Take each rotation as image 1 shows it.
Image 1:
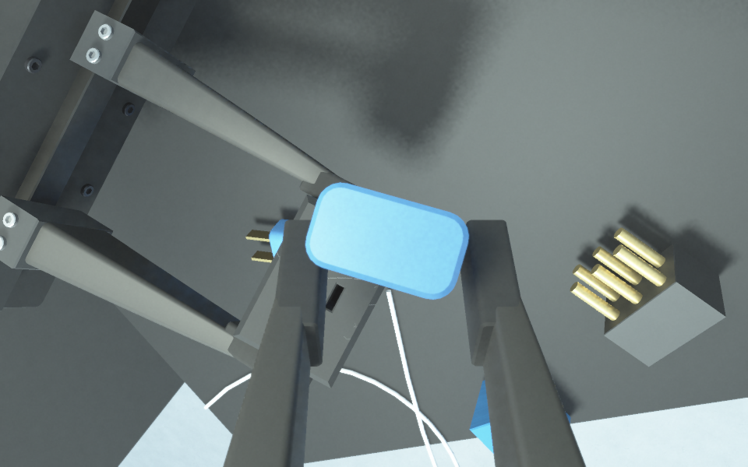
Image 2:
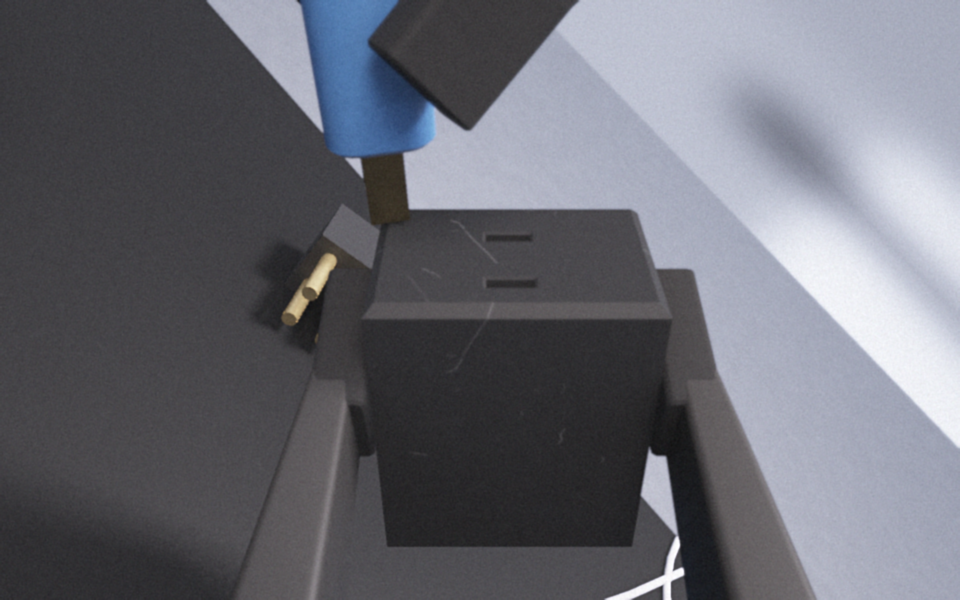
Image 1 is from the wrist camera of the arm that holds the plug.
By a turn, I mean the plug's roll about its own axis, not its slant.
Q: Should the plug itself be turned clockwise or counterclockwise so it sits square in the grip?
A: counterclockwise
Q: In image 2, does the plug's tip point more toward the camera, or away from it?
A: away
